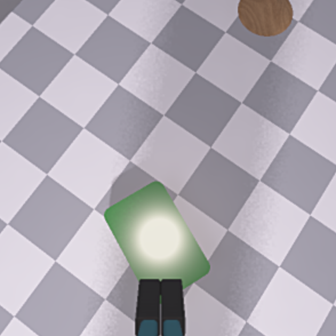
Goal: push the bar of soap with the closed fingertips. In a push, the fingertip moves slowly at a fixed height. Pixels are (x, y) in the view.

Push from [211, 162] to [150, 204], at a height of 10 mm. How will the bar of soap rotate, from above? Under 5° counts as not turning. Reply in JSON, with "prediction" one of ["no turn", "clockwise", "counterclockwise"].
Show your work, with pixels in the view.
In the view, it goes mostly left.
The center of mass is at [156, 240].
The push's line passes above the center of mass.
Pushing left, above the center of mass, turns it counterclockwise.
Answer: {"prediction": "counterclockwise"}
